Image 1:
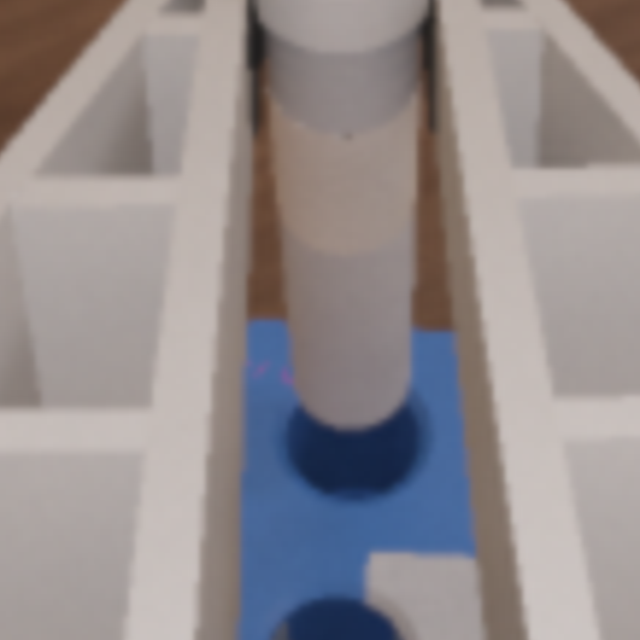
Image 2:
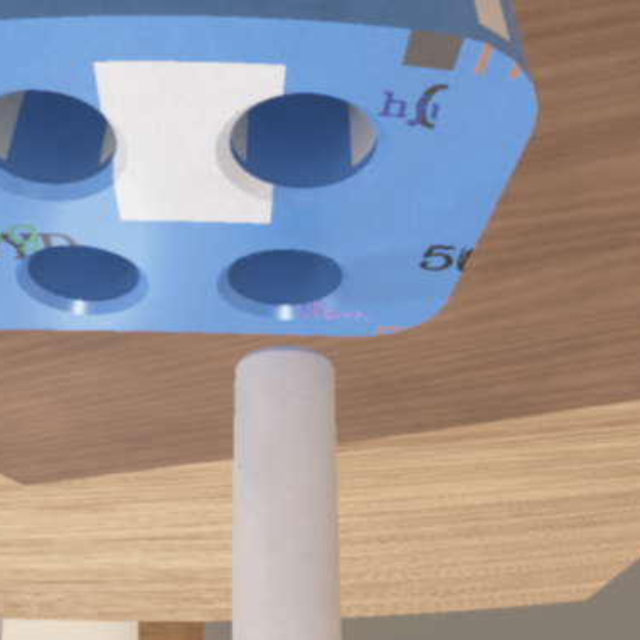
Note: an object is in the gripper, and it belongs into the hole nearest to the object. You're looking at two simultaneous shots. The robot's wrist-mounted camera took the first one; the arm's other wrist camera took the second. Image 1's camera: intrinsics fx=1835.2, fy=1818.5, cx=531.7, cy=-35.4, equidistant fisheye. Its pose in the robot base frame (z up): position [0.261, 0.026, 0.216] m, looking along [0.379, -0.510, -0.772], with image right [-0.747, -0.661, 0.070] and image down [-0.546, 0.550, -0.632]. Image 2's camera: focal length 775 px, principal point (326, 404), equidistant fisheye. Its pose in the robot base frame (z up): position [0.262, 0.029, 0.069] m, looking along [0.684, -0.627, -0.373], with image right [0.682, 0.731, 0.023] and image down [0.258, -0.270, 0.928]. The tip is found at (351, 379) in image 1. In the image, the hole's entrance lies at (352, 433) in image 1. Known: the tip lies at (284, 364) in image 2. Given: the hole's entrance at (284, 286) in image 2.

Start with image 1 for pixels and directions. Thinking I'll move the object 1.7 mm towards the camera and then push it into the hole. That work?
Yes. It's already straight, so go ahead.
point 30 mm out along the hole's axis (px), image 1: (348, 317)
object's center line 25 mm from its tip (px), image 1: (348, 274)
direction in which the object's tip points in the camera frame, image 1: [-0.07, 0.63, 0.77]
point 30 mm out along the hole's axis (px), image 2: (285, 493)
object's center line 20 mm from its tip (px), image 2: (285, 507)
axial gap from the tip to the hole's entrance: 11.4 mm
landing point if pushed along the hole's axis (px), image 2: (284, 292)
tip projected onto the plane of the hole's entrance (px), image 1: (352, 420)
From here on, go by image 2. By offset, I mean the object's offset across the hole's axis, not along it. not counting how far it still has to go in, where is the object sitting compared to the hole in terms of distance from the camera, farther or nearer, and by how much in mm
farther, 1.7 mm
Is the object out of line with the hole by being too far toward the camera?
No
